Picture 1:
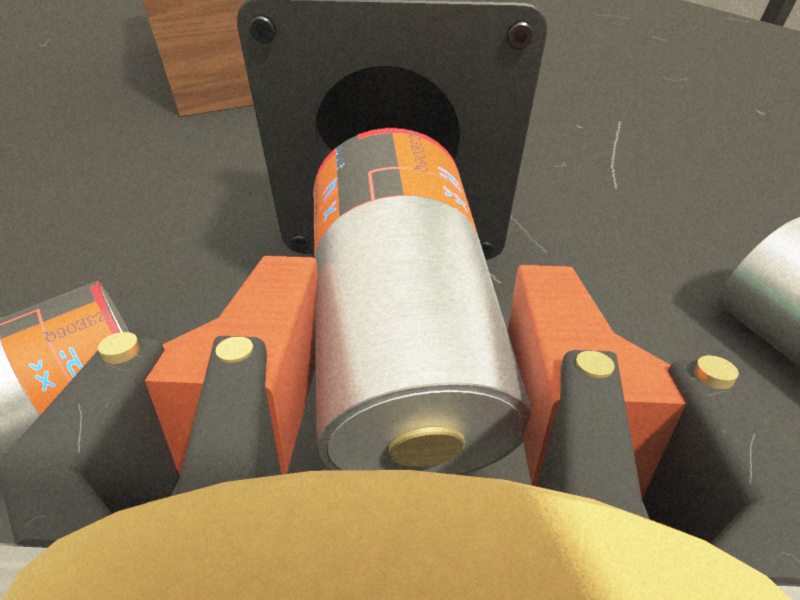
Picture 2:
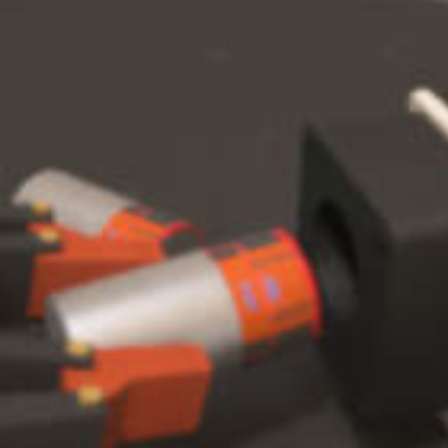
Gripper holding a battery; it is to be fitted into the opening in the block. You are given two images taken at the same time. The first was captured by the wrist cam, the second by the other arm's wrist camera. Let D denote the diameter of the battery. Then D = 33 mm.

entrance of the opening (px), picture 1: (387, 139)
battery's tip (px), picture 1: (387, 193)
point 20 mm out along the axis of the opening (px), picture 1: (381, 189)
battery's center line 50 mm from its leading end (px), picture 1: (416, 381)
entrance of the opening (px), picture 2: (335, 259)
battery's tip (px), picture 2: (289, 287)
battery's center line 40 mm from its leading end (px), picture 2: (149, 334)
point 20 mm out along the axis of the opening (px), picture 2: (265, 272)
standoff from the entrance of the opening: 13.2 mm
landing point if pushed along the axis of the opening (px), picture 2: (334, 278)
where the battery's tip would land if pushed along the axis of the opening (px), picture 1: (390, 161)
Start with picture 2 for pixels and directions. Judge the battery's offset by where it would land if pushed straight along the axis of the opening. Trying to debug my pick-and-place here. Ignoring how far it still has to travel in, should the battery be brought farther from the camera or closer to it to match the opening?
Closer
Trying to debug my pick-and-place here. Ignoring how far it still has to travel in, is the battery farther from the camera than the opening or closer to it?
Farther
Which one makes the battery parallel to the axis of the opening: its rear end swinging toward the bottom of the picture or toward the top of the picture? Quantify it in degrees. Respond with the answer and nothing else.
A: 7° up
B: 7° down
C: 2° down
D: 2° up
A
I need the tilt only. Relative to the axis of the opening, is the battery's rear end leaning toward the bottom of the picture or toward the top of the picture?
down
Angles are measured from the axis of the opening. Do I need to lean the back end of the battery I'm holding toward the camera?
No.
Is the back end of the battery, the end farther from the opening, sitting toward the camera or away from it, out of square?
Toward the camera
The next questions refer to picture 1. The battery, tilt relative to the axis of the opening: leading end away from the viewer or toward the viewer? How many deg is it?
toward, 1°
